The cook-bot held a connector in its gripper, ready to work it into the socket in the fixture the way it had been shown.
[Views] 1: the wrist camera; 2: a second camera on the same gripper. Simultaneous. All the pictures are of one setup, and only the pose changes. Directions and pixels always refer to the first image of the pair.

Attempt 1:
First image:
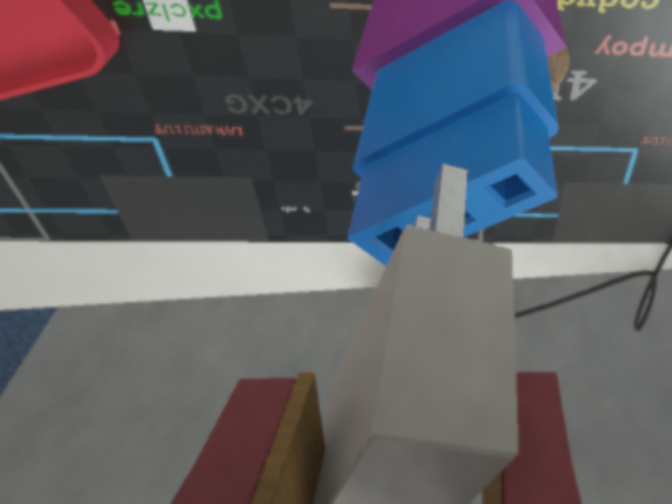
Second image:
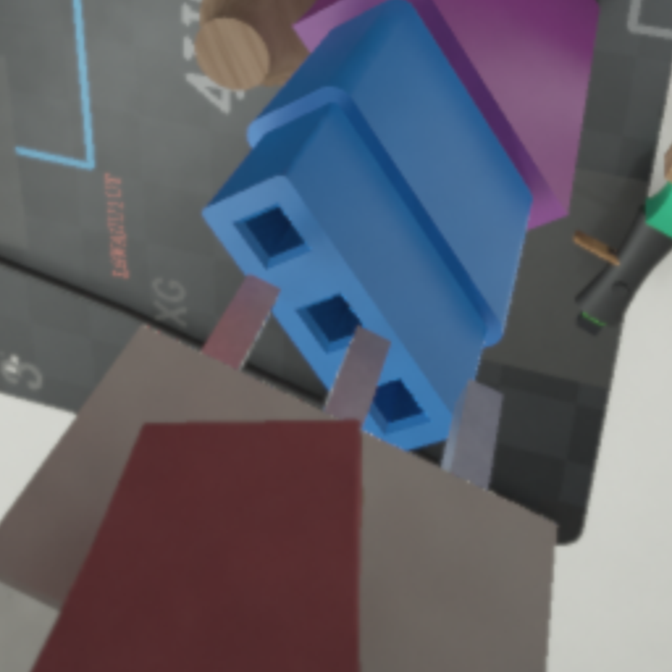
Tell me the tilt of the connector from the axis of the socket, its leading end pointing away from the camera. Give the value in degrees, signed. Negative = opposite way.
2
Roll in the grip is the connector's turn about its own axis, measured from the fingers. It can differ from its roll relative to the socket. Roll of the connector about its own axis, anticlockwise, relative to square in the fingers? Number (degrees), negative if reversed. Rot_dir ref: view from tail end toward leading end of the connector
-21

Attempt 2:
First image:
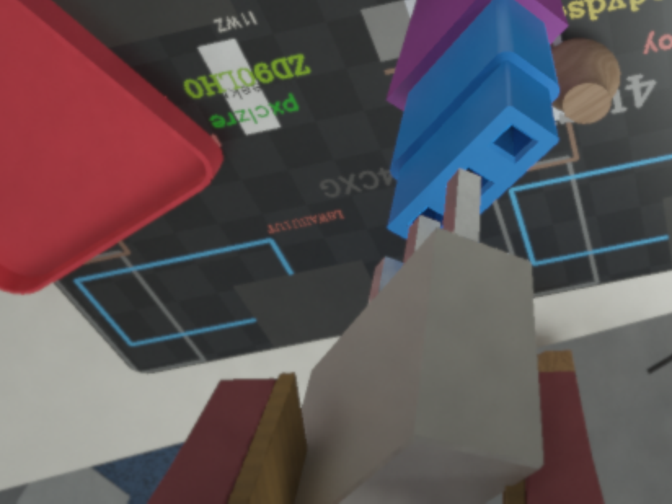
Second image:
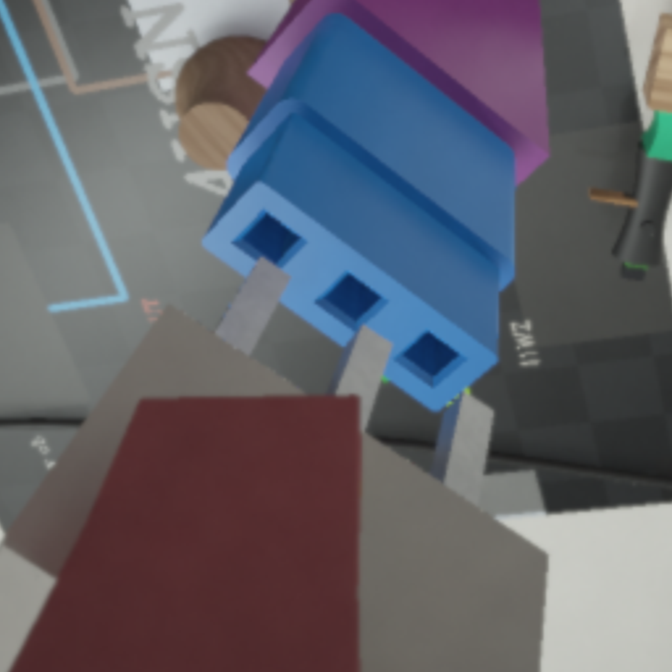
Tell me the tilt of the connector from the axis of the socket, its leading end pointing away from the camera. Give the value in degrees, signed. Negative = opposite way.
-6
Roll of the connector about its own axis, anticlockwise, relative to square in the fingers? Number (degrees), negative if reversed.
-32

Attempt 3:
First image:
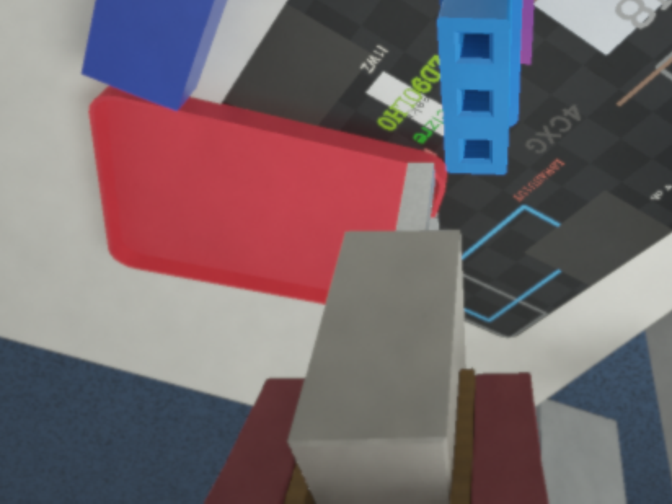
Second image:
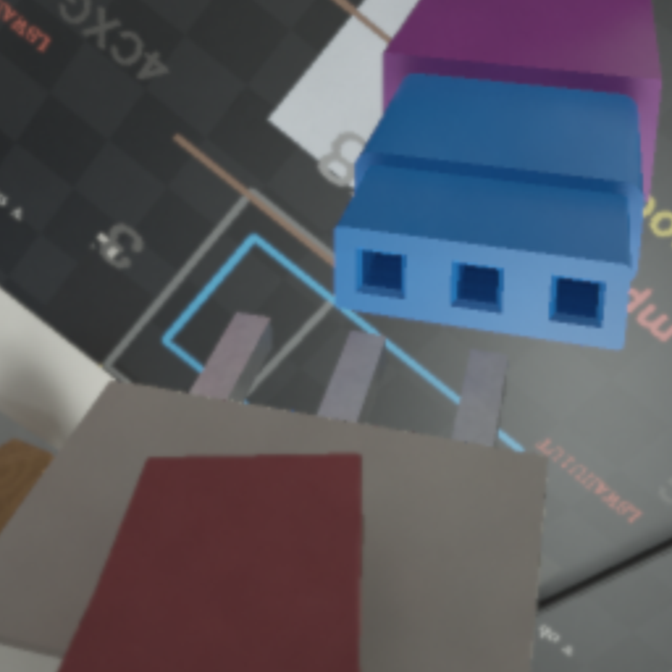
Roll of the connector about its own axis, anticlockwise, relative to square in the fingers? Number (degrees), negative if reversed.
0

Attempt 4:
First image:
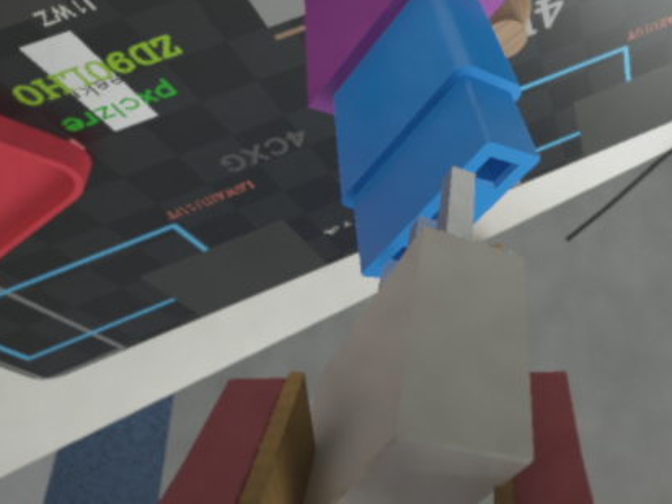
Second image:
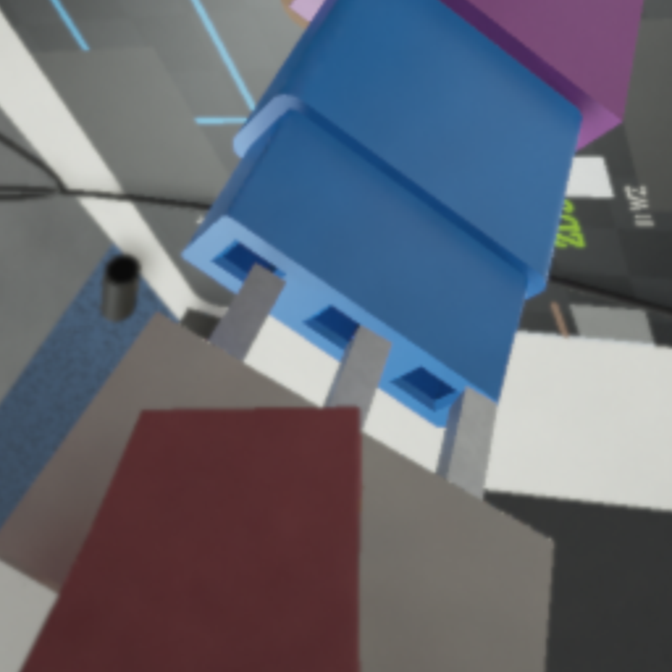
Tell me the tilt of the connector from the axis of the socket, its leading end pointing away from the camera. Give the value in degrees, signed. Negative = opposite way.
7
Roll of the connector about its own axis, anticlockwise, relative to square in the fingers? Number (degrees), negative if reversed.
-27

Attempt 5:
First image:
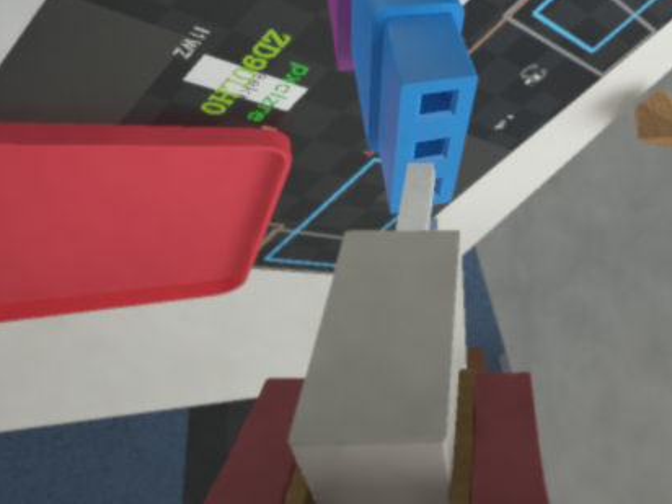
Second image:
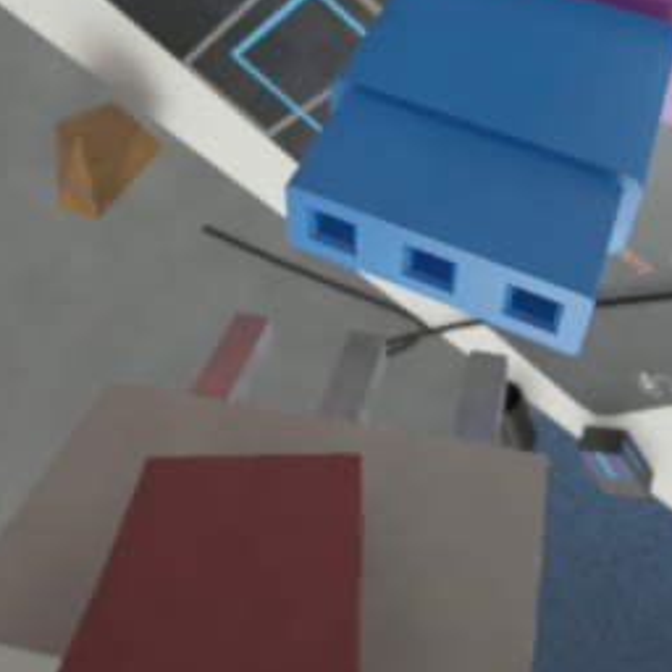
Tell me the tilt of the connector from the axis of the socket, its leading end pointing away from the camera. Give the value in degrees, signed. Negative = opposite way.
12
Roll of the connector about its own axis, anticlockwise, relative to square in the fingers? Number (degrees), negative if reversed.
0
